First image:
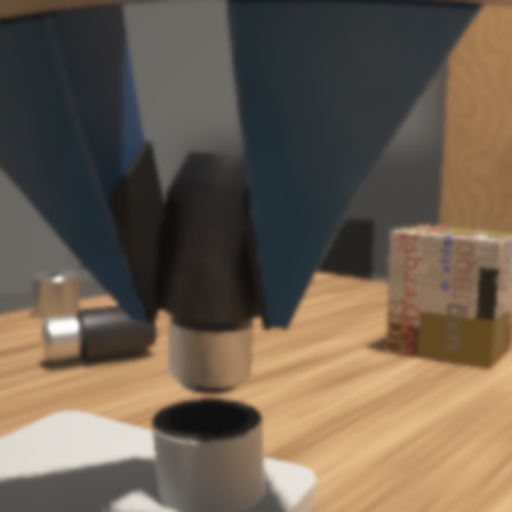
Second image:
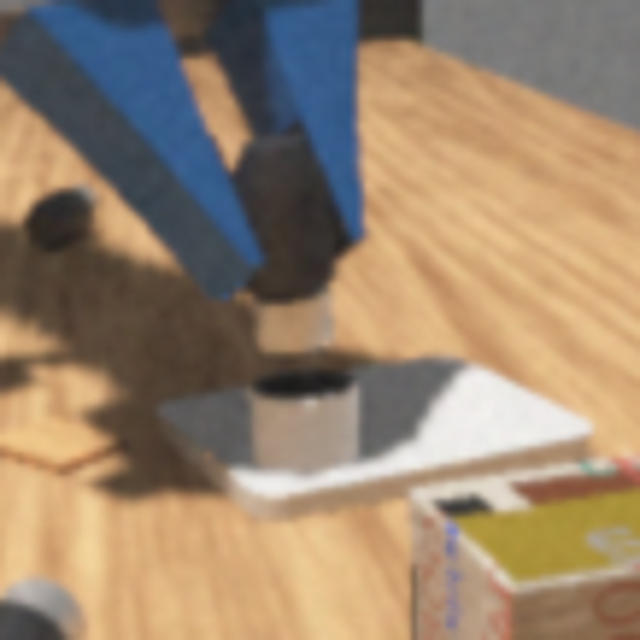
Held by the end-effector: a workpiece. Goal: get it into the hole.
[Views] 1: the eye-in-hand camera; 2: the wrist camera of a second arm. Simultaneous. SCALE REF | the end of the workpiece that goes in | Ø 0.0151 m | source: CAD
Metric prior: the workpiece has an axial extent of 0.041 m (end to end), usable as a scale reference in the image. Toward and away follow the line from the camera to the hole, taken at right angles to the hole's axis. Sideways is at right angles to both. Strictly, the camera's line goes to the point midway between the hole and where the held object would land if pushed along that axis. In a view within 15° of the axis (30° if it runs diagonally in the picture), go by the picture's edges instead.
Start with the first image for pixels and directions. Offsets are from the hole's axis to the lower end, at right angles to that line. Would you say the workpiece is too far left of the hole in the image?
No

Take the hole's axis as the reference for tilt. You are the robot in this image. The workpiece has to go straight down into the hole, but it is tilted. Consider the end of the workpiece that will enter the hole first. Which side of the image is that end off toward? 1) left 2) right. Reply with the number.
1

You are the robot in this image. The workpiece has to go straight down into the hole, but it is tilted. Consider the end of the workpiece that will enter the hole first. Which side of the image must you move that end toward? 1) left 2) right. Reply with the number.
2
